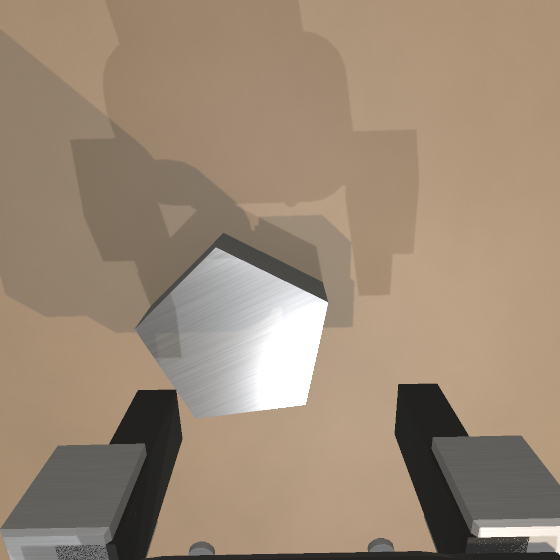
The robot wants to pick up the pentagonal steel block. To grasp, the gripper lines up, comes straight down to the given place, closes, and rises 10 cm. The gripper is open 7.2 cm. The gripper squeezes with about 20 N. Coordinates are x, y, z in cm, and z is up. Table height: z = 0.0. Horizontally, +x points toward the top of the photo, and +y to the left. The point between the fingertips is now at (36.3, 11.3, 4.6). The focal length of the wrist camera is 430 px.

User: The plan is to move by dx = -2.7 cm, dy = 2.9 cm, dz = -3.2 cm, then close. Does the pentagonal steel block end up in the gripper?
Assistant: No.

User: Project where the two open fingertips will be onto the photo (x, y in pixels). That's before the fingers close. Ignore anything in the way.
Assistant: (133, 420) and (303, 416)

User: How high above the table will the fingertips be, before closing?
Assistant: 1.4 cm
